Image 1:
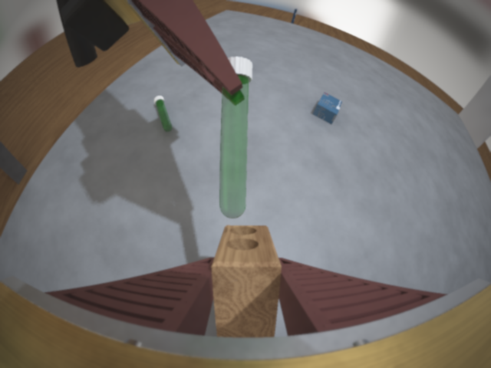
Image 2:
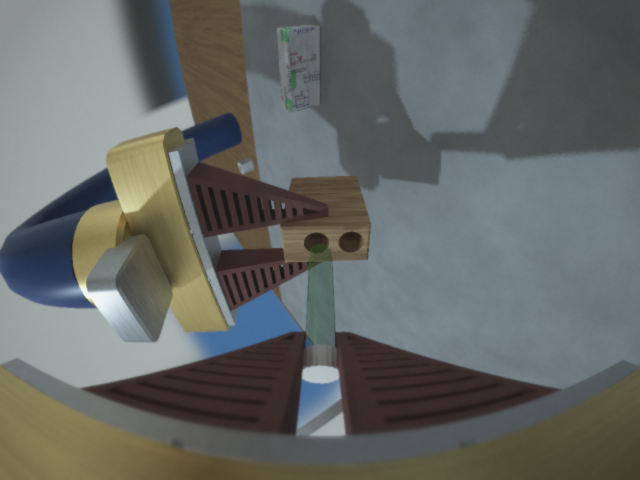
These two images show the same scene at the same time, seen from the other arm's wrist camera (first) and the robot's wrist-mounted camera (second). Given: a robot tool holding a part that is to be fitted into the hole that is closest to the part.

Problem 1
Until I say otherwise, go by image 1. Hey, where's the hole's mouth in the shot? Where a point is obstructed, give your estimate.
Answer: [242, 243]

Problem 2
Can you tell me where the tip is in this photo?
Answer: [232, 217]

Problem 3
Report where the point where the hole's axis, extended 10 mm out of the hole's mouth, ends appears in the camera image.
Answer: [242, 221]

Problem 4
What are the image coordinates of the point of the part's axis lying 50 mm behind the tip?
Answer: [235, 99]

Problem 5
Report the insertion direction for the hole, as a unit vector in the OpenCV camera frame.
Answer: [-0.01, 0.99, 0.13]

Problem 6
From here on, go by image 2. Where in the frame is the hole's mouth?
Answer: [316, 243]

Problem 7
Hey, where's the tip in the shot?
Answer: [320, 248]

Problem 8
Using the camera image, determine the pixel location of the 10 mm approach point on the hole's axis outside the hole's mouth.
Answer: [316, 254]

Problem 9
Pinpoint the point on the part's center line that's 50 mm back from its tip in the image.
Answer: [320, 332]

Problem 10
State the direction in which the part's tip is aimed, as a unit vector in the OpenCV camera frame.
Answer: [0.00, -0.61, 0.79]

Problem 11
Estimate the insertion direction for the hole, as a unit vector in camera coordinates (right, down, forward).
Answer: [0.00, -0.60, 0.80]

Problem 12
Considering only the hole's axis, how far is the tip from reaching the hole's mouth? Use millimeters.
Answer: 10.8 mm

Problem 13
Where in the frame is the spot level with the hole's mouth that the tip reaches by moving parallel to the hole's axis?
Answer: [320, 236]

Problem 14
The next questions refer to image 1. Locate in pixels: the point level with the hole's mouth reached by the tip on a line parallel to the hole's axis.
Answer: [232, 241]

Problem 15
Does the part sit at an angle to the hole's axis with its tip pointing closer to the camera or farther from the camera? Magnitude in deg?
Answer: 0°

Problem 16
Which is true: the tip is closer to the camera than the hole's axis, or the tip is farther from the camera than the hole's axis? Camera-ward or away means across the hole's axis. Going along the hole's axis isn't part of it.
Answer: Farther
